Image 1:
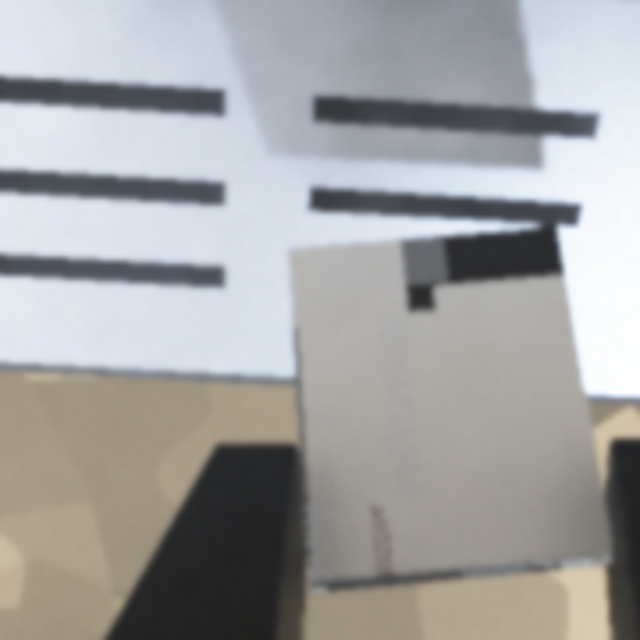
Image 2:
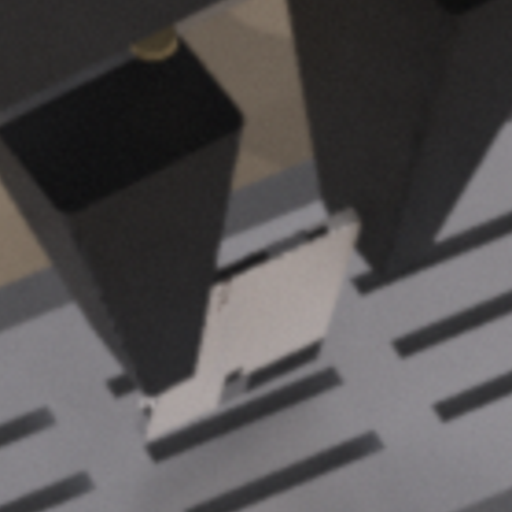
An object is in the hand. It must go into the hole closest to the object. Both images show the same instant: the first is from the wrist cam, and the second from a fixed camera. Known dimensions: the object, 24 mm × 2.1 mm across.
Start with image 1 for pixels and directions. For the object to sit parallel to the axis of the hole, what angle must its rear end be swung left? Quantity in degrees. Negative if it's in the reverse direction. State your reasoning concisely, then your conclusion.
Leading end at (423, 241)
30 mm back along its center line: (459, 551)
If it were straight, that would be at (424, 511)
The difference has a component of 34.8 px right
At about 12.85 px/mm, that's 34.8 / 12.85 = 2.7 mm
Its rear end leans asin(2.7 / 30) = 5° that way, so its leading end points left
Final answer: 5

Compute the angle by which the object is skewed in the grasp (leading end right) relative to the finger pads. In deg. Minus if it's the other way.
-5

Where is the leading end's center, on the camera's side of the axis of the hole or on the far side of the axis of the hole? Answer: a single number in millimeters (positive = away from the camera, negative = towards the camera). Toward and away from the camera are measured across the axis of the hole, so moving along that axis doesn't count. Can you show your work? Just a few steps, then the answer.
Image 1: leading end at (423, 241), hole at (445, 207)
Image 2: leading end at (226, 394), hole at (244, 414)
Let g be the gap along the axis, d the offset away from image 1's camera, and s the offset to the right in image 1
s ≈ -2.0 mm
In image 1 it looks 3.1 mm out along the axis: 0.67 g + 0.74 d + 0.01 s = 3.1
In image 2 it looks 2.5 mm out along the axis: 0.6 g - 0.7 d + 0.39 s = 2.5
Solving: g = 5.1 mm, d = -0.4 mm
Final answer: -0.4

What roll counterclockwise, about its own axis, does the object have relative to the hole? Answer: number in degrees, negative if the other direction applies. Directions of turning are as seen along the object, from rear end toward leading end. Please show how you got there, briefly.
Across its leading end, its midline runs from (288, 253) to (557, 230)
Matched to the hole, that would run from (288, 245) to (555, 238)
So it's rolled about 6° counterclockwise
Final answer: 6

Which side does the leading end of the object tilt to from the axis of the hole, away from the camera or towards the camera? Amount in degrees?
Towards, 12°

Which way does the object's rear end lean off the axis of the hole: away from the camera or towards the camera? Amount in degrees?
Away, 12°
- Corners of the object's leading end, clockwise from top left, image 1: (287, 246), (557, 223), (556, 237), (289, 260)
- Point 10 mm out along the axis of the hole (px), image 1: (446, 284)
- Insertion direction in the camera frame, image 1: [0.00, -0.67, 0.74]
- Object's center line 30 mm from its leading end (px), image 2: (265, 263)
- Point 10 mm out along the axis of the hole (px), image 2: (241, 362)
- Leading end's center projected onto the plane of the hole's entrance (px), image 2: (227, 419)
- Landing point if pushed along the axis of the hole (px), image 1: (423, 204)
